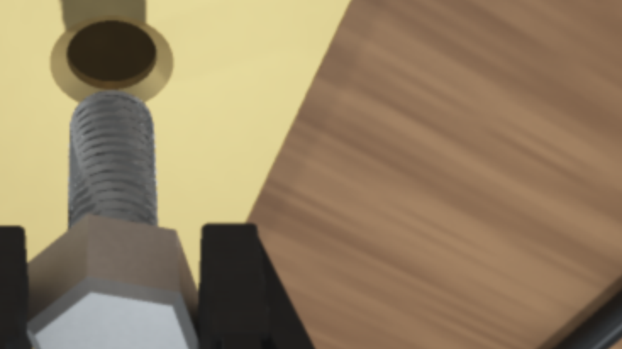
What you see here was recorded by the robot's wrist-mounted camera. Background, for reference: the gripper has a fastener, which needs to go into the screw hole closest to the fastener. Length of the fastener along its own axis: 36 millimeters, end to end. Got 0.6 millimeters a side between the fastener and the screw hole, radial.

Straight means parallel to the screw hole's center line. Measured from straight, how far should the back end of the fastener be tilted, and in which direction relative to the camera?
6°, away from the camera
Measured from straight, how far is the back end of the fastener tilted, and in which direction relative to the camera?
6°, toward the camera
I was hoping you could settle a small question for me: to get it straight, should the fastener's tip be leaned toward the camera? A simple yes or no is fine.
Yes
